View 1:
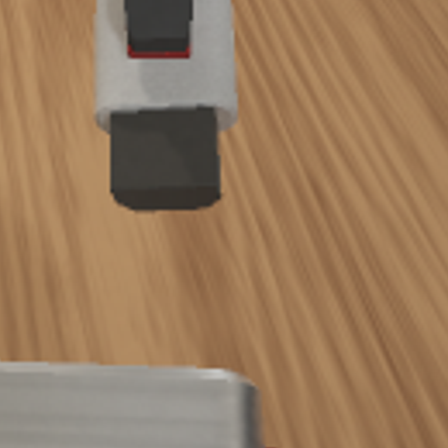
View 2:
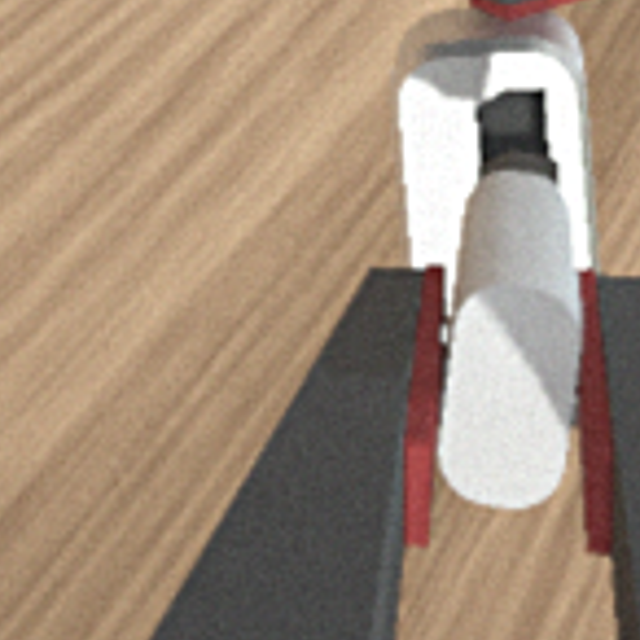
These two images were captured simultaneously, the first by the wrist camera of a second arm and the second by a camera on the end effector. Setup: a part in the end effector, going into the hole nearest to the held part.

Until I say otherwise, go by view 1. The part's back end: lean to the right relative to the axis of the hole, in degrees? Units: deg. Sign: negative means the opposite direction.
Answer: 0
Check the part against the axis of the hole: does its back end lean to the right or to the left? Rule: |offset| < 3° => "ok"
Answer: ok
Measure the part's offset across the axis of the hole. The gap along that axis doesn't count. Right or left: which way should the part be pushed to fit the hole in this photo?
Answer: It should be pushed to the left.
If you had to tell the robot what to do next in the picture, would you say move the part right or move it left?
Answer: I'd say move it left.
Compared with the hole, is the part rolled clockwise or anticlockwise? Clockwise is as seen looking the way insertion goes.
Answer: Clockwise
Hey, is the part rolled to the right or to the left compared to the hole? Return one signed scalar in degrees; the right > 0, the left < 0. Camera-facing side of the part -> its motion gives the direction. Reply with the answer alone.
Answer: -12
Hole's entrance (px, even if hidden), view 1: [152, 382]
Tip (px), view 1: [167, 199]
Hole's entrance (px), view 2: [514, 148]
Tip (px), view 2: [510, 217]
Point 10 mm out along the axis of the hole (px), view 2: [514, 179]
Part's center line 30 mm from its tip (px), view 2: [509, 348]
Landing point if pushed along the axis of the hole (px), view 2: [511, 129]
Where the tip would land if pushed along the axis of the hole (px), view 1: [171, 383]
